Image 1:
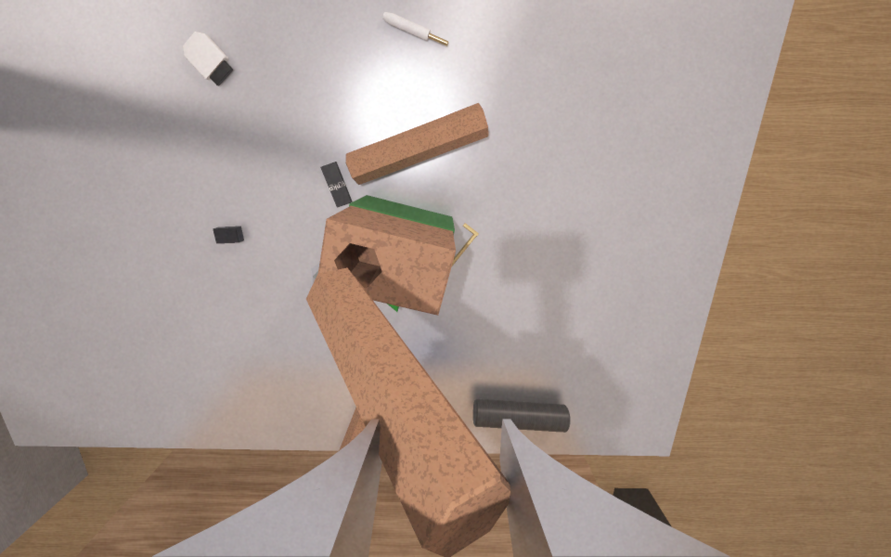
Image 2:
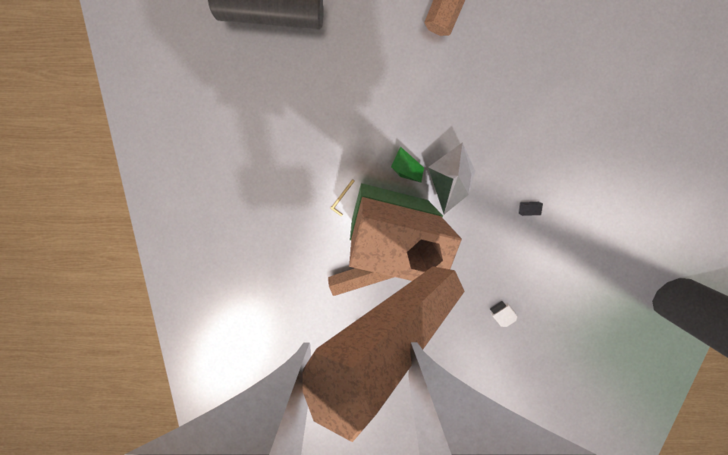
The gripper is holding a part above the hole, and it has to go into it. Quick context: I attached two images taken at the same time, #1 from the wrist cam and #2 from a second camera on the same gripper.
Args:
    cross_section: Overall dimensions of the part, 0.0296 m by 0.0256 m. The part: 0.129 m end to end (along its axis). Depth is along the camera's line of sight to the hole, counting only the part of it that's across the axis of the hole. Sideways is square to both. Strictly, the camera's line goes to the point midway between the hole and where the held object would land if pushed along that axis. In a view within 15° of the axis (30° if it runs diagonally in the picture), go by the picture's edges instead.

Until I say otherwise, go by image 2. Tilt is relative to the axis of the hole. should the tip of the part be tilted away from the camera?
no

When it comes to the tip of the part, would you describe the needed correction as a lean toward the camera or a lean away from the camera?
Toward

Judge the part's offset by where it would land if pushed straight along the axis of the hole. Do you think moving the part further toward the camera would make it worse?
No

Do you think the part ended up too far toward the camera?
No

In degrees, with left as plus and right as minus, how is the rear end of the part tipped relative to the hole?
+20.7°

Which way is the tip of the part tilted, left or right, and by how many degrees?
Right, 20.7 degrees

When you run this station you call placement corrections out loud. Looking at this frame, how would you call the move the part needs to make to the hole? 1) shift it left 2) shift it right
1

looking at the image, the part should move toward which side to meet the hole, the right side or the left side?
the left side

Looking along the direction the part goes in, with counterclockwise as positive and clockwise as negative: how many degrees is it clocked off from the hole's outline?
14.2°

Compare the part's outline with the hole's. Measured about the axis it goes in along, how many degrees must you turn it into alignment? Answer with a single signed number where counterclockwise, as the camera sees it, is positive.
-14.2 degrees
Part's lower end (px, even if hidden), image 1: [334, 291]
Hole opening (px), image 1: [358, 266]
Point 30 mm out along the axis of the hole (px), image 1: [347, 280]
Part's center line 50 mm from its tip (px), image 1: [368, 346]
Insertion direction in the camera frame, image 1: [0.00, -0.32, 0.95]
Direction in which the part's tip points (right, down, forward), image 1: [-0.50, -0.44, 0.75]
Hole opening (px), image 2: [425, 256]
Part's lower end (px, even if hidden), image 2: [442, 286]
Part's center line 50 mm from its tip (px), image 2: [417, 310]
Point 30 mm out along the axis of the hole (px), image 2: [433, 273]
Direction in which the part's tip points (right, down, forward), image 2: [0.50, -0.10, 0.86]
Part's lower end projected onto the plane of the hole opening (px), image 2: [427, 256]
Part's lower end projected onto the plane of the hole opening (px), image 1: [355, 265]

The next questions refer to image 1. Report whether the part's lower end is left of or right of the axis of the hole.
Left
